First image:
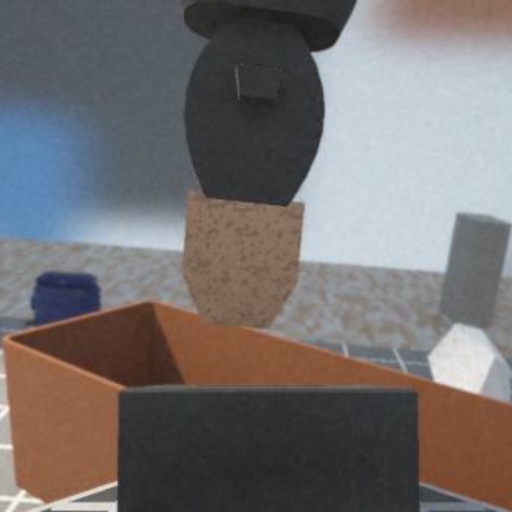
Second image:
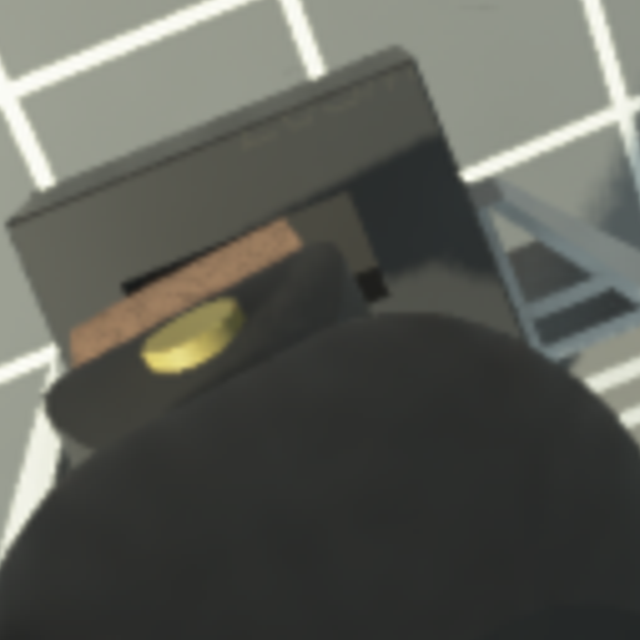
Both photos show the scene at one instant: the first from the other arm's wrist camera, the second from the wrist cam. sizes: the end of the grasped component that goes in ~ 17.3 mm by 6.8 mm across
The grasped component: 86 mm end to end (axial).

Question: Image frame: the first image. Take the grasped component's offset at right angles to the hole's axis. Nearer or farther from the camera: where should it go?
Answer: nearer

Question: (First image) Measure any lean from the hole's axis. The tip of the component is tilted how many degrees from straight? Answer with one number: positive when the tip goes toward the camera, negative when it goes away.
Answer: -6°

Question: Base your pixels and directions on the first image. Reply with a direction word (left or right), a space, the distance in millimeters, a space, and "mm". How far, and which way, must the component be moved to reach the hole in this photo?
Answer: right 3.9 mm

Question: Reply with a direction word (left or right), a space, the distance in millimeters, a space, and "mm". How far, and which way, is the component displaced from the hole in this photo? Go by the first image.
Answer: left 3.9 mm

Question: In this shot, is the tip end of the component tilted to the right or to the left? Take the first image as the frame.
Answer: It's tilted to the left.
